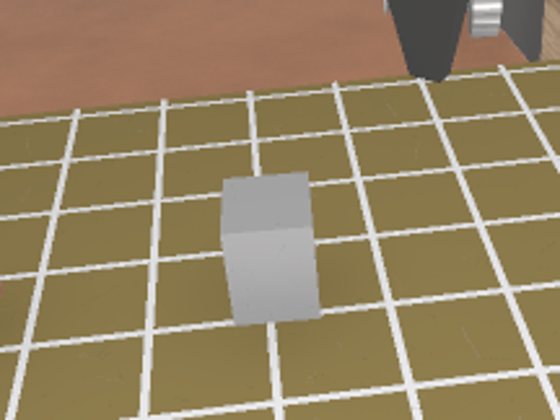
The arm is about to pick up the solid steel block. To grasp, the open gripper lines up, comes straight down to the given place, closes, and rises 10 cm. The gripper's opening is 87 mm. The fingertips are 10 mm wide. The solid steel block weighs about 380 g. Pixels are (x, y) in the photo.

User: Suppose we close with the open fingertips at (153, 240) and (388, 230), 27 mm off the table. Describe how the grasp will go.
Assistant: It's held firmly, and lifts cleanly.
